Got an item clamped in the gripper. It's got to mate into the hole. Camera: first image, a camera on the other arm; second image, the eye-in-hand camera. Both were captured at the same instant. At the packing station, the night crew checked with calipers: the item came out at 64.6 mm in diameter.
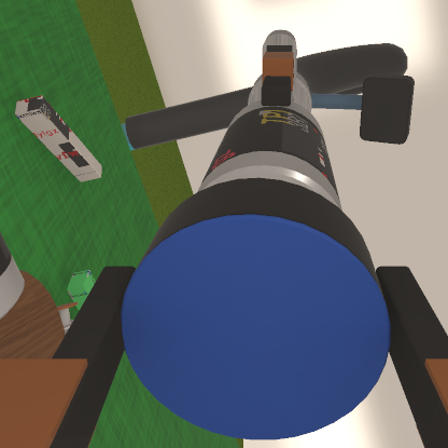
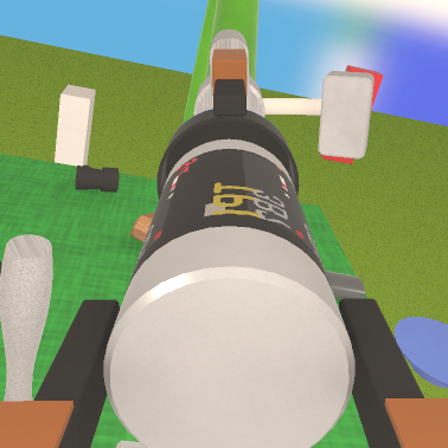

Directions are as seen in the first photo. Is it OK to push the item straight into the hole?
Yes. It's lined up and straight, so slide it straight in.
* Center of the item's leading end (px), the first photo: [264, 245]
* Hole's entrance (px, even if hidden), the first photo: [258, 282]
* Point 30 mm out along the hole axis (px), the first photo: [263, 239]
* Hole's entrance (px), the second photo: [227, 186]
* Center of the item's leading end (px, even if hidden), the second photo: [229, 202]
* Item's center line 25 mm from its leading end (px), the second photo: [229, 222]
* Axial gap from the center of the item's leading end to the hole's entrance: 23.9 mm
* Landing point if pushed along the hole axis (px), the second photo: [229, 185]
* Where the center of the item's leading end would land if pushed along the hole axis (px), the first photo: [260, 281]
